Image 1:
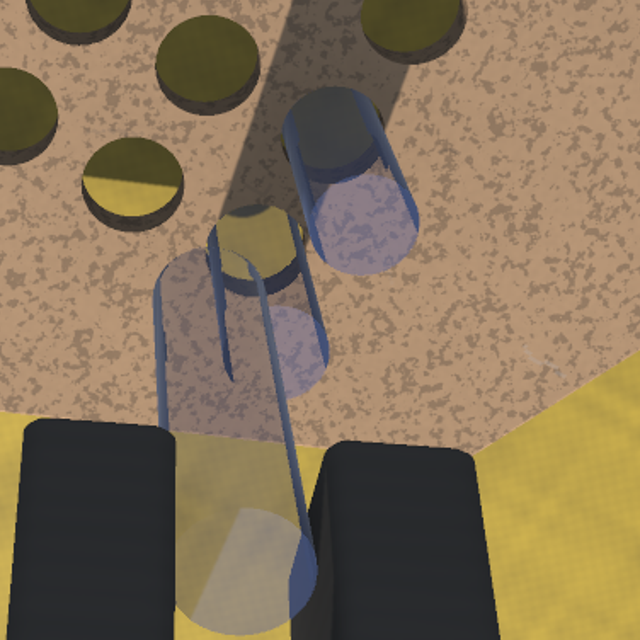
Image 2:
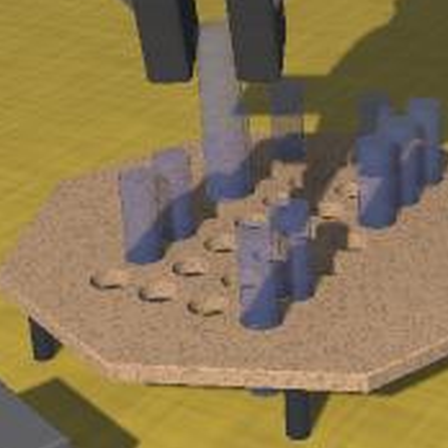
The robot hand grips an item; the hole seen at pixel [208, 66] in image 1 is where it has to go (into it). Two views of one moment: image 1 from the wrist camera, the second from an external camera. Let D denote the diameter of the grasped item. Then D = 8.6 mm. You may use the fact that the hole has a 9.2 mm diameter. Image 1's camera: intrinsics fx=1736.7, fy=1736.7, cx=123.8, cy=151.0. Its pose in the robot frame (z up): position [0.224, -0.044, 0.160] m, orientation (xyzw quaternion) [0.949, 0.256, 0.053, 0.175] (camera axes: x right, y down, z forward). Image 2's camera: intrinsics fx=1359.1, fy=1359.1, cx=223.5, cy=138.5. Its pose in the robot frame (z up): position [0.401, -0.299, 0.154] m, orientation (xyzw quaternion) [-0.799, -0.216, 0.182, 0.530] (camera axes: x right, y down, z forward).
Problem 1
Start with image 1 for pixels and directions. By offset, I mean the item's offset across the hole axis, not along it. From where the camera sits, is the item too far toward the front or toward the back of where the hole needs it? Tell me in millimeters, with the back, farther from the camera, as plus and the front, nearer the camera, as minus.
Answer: +9.8 mm

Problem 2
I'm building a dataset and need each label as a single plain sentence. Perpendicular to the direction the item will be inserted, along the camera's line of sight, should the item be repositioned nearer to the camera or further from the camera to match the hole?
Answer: It should be repositioned nearer to the camera.
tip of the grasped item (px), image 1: (208, 293)
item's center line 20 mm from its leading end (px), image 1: (224, 427)
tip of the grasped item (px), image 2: (227, 195)
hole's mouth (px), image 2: (241, 279)
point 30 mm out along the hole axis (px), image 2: (233, 151)
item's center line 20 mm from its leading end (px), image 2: (221, 103)
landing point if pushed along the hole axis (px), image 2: (235, 301)
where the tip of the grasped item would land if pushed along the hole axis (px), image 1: (193, 173)

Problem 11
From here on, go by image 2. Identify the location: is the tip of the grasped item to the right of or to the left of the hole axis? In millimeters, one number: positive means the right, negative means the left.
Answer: -1.8
